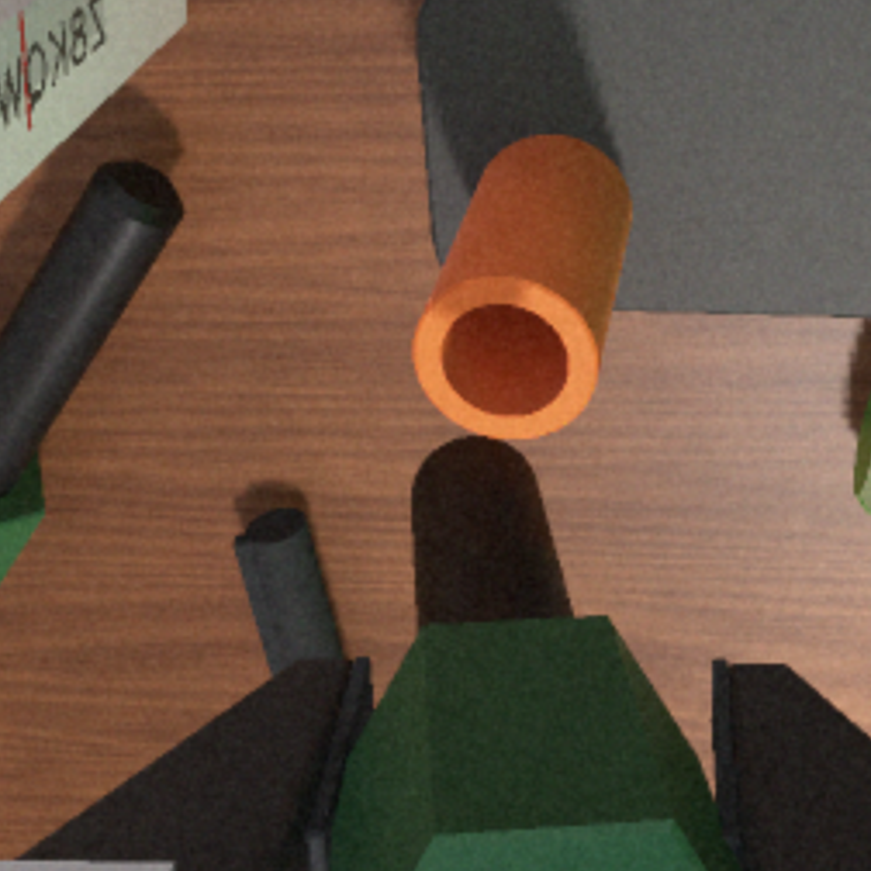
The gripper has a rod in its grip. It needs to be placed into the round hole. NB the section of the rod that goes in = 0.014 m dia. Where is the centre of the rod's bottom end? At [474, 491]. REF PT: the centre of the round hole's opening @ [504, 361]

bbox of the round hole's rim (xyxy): [440, 303, 568, 416]
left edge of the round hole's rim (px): [442, 341]
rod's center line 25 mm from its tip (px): [487, 577]
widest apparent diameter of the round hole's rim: 130 px
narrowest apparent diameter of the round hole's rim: 111 px
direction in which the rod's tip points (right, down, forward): [-0.09, -0.17, 0.98]
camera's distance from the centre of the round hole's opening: 20.3 cm
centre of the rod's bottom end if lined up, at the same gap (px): [474, 456]
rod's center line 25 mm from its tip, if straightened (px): [428, 637]
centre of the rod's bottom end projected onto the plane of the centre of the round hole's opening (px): [504, 393]
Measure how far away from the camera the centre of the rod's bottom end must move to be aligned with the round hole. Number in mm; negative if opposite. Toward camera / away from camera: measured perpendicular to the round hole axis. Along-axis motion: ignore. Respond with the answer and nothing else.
-4
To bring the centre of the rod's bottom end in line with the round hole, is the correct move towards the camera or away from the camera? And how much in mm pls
4 mm towards
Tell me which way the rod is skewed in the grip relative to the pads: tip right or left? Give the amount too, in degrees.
9° left
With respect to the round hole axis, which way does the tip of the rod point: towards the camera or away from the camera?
away
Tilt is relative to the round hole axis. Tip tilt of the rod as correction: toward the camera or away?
As correction, the tip should be tilted 18° toward the camera.
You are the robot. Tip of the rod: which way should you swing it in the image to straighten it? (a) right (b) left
a
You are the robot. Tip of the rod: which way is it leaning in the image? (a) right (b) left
b
